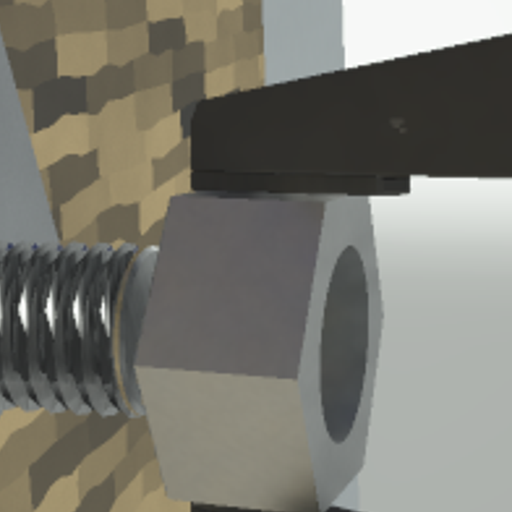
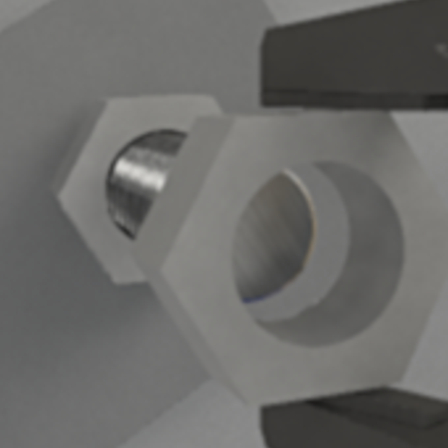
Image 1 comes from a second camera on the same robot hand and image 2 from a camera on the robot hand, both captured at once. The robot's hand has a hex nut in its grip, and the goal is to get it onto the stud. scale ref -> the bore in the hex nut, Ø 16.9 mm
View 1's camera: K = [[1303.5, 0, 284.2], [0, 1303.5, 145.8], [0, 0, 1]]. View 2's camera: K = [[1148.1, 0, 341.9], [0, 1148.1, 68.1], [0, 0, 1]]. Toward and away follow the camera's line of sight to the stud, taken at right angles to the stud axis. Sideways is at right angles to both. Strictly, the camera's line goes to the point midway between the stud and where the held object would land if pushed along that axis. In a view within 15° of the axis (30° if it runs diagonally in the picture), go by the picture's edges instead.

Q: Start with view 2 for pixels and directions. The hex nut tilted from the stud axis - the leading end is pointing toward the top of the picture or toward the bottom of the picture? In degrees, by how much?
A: Down, 2.5 degrees

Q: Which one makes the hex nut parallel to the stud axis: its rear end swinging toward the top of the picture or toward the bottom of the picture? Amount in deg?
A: Down, 2.5 degrees

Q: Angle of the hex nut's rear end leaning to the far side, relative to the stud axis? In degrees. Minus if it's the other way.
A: +1.2

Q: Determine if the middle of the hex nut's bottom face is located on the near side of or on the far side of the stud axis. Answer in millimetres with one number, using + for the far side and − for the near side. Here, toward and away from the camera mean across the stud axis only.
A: +1
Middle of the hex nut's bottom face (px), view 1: (198, 332)
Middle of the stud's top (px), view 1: (154, 330)
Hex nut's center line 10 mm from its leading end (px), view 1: (305, 340)
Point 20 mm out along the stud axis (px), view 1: (370, 338)
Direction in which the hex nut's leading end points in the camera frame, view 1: [-0.96, -0.03, 0.29]
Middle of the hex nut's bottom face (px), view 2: (272, 237)
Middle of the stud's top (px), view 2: (248, 230)
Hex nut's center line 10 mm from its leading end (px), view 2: (306, 249)
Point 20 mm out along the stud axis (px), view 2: (307, 260)
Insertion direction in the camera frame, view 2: [-0.34, 0.00, 0.94]
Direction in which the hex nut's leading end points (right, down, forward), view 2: [-0.38, 0.03, 0.93]
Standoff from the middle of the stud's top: 5 mm
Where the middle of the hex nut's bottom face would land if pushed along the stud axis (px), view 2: (260, 231)
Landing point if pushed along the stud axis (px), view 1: (149, 330)

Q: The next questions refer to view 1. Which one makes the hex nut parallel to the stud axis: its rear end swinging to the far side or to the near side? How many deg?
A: Far side, 2.0 degrees

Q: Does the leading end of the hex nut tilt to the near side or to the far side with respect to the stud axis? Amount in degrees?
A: Far side, 2.0 degrees
